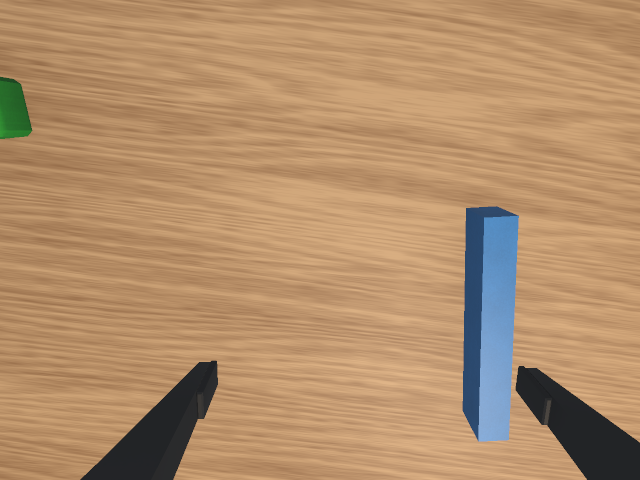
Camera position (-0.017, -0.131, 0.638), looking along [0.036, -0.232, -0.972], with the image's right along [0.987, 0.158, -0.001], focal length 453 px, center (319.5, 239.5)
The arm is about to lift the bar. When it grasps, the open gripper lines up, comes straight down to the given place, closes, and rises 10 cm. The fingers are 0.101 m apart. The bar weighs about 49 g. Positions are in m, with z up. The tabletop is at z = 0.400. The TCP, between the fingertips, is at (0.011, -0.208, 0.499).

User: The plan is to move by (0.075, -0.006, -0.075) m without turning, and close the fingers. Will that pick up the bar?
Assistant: Yes.
